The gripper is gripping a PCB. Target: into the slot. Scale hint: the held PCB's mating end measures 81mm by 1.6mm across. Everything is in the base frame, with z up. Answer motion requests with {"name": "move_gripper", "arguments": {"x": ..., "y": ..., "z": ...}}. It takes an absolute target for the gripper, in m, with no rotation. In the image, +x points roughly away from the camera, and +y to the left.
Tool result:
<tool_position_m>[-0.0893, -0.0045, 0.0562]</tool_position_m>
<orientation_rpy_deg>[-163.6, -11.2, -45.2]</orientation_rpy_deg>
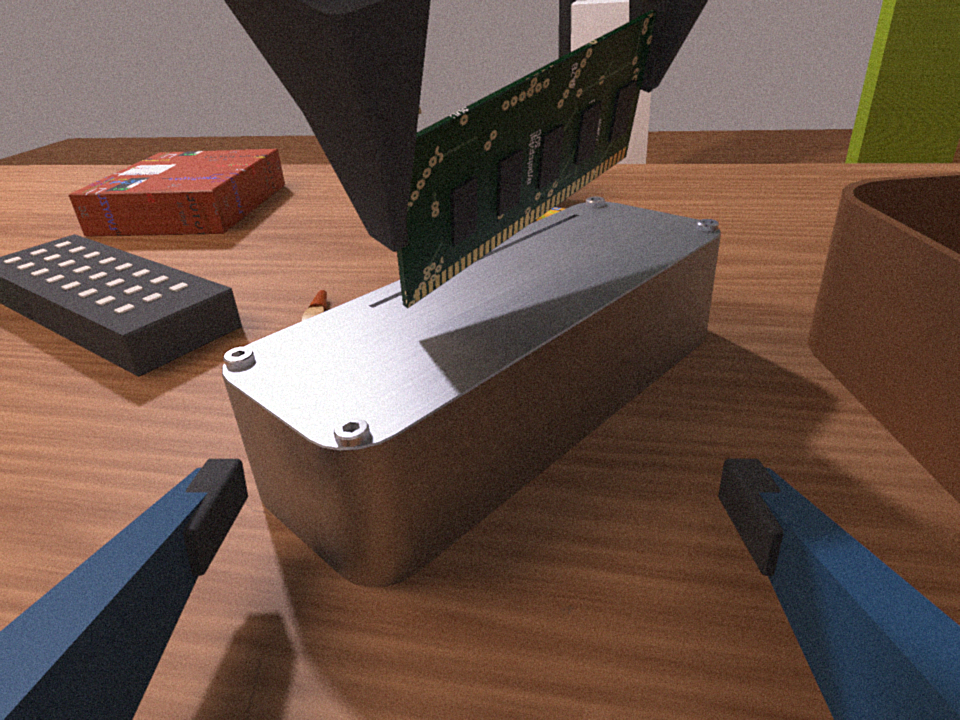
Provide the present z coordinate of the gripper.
0.0562 m
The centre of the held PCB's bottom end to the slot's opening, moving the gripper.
{"name": "move_gripper", "arguments": {"x": -0.0759, "y": 0.0058, "z": 0.0432}}
